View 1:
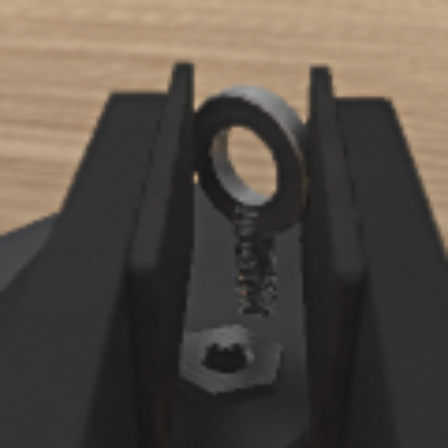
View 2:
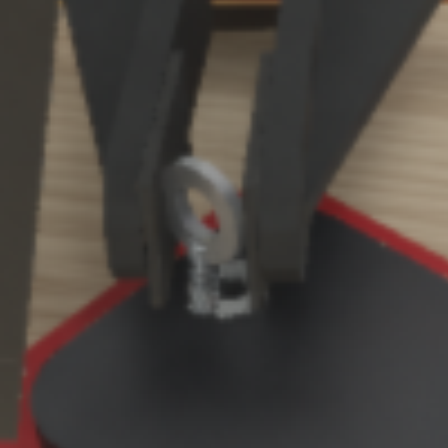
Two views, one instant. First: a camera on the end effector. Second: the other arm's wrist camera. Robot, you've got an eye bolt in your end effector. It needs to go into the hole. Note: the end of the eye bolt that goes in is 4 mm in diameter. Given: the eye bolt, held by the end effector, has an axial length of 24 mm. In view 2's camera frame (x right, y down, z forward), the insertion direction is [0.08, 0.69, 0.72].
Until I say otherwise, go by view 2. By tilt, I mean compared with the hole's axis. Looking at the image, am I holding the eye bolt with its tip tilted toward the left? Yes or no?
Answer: Yes

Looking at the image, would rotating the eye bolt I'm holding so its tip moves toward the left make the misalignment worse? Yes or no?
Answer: Yes

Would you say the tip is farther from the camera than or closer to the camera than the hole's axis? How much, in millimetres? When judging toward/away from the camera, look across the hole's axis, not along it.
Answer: 5.4 mm closer

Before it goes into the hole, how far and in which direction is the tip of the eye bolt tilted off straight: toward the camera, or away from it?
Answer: 3° toward the camera

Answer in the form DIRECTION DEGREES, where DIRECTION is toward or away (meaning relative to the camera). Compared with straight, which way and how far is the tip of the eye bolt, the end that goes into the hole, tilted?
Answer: toward 3

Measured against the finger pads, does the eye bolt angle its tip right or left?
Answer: Left
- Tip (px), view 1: x=257, y=306
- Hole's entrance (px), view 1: x=226, y=357
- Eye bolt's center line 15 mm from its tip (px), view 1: x=252, y=176
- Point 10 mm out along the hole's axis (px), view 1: x=227, y=269
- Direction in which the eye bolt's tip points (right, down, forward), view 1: [0.05, 0.91, 0.42]
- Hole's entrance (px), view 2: x=231, y=288
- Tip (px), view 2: x=204, y=306
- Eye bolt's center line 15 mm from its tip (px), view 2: x=203, y=219
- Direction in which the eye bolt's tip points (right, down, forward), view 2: [0.01, 0.72, 0.69]
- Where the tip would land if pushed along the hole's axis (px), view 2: x=205, y=318
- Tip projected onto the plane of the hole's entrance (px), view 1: x=256, y=325
